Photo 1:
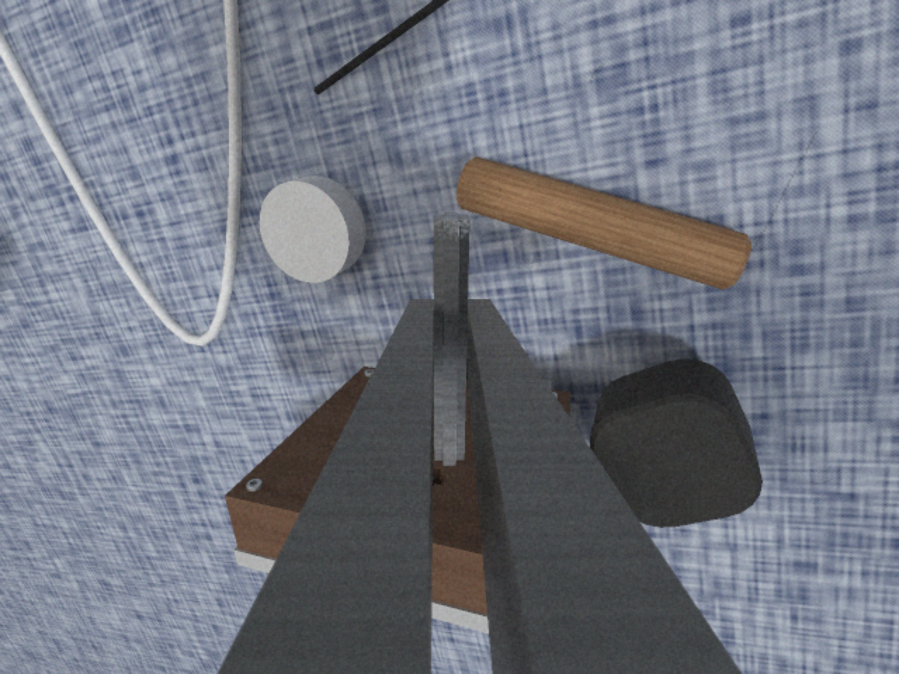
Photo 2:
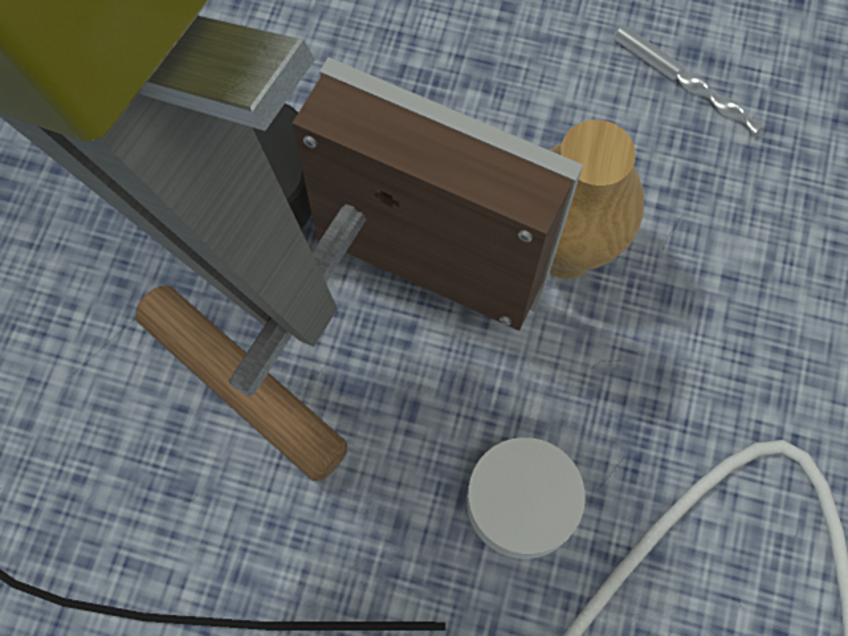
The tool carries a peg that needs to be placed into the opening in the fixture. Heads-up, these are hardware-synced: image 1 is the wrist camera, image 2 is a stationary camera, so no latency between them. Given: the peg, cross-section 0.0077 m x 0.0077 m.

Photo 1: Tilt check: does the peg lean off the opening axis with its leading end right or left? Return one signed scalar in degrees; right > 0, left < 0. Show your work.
Leading end at (449, 457)
50 mm back along its center line: (450, 274)
If it were straight, that would be at (438, 273)
The difference has a component of 12.1 px right
At about 4.45 px/mm, that's 12.1 / 4.45 = 2.7 mm
Its back end leans asin(2.7 / 50) = 3° that way, so its leading end points left
So: -3
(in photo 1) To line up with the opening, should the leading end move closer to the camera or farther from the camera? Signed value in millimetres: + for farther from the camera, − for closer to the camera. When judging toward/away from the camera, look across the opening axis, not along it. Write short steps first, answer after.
Photo 1: leading end at (449, 457), opening at (430, 476)
Photo 2: leading end at (355, 211), opening at (385, 199)
Let g be the gap along the axis, d the offset away from photo 1's camera, and s the offset to the right in photo 1
s ≈ 5.4 mm
In photo 1 it looks 4.4 mm out along the axis: 0.8 g + 0.6 d - 0.01 s = 4.4
In photo 2 it looks -6.2 mm across the axis (right is positive): 0.6 d - 0.8 s = -6.2
Solving: g = 7.9 mm, d = -3.1 mm
So: 3.1
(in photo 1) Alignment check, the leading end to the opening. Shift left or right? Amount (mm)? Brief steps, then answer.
Leading end at (449, 457), opening at (430, 476)
Gap along the axis ≈ 8.0 mm
Pushed straight in, it lands at (450, 482)
Its miss has a component of 20.0 px right
Scale that way ≈ 3.73 px/mm
Offset = 20.0 / 3.73 = 5.4 mm
So: 5.4 mm left
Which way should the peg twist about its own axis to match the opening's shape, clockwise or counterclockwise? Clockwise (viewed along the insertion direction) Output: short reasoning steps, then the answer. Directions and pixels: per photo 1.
Across its leading end, its midline runs from (436, 458) to (462, 457)
Matched to the opening, that would run from (437, 455) to (461, 460)
So it's rolled about 21° counterclockwise
So: clockwise
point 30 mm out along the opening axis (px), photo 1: (422, 378)
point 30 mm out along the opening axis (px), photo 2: (339, 282)
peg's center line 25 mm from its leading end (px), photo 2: (311, 279)
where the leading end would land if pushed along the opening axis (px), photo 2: (367, 190)
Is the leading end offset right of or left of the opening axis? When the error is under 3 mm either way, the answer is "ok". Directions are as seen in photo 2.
left
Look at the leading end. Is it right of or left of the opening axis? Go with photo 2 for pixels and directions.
left
